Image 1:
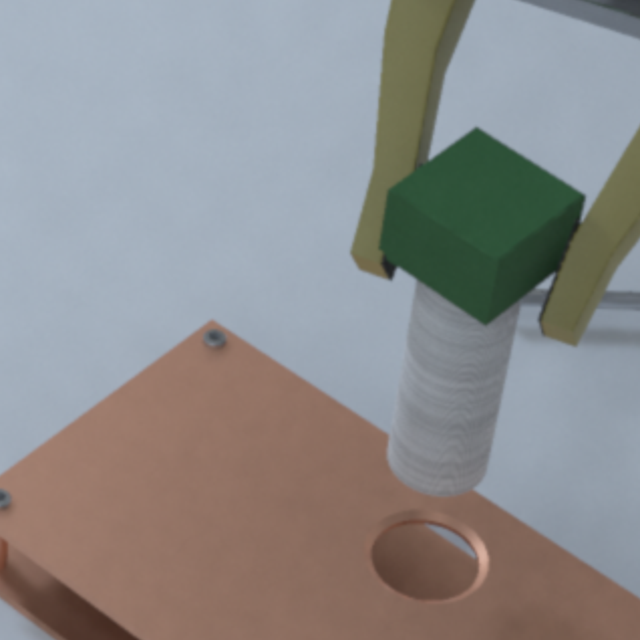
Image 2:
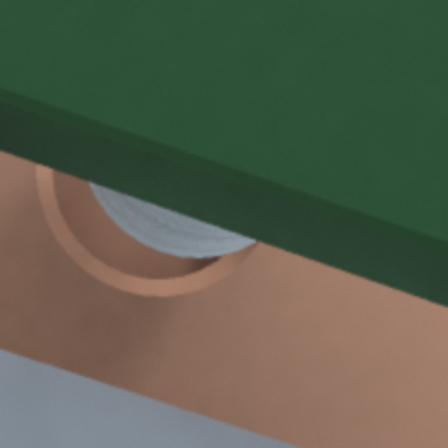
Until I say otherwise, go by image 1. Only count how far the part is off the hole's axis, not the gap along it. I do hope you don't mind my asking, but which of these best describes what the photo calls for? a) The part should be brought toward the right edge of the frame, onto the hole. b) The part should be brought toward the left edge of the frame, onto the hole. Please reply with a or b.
a
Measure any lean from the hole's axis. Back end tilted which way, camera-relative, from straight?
Toward the camera.
